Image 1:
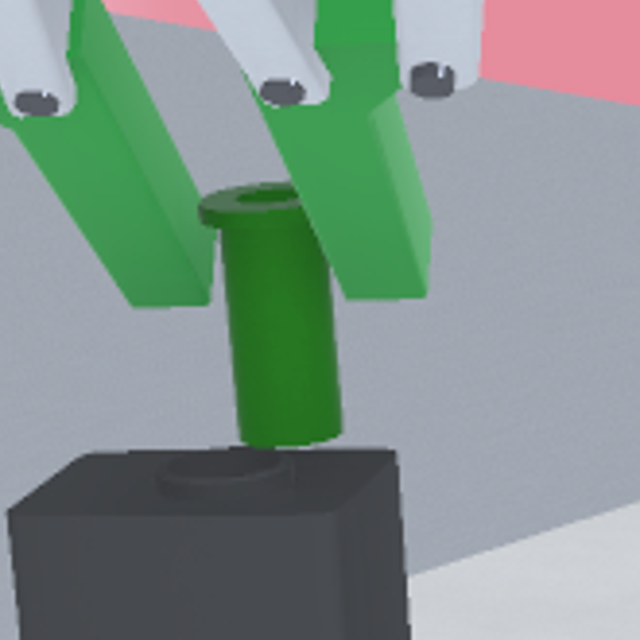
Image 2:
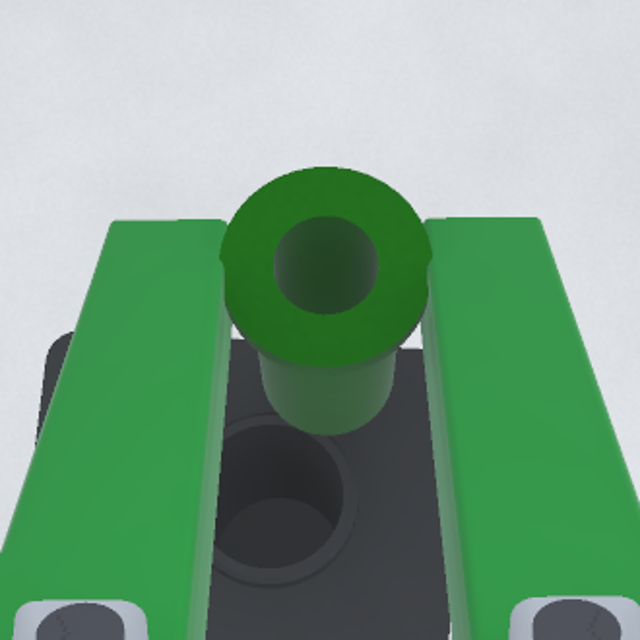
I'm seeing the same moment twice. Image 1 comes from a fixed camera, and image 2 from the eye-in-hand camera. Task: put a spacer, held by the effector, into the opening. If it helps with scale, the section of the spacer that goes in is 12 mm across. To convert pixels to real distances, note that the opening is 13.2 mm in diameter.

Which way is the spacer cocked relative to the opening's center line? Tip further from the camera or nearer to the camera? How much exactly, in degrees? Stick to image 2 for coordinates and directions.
further, 1°
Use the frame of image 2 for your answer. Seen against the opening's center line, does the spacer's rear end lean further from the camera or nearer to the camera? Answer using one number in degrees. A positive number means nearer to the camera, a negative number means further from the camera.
+1
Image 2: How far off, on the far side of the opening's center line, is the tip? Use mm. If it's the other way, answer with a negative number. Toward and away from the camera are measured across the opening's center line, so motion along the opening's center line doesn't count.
+11.1
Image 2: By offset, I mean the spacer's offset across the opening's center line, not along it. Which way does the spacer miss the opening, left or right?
right
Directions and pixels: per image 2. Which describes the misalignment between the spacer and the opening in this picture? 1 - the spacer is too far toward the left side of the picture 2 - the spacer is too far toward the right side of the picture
2
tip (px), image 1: [291, 434]
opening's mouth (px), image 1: [223, 462]
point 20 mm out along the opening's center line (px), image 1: [207, 284]
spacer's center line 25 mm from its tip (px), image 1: [271, 215]
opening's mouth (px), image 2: [269, 495]
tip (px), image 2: [327, 371]
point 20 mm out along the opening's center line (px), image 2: [260, 431]
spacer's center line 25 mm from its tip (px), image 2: [326, 275]
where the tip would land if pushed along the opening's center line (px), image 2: [327, 372]
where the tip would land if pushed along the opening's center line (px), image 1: [291, 436]
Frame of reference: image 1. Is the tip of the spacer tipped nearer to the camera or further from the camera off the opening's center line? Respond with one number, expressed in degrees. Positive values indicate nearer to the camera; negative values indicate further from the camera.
-1
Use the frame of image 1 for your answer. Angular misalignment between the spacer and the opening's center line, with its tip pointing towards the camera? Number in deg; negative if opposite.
-1
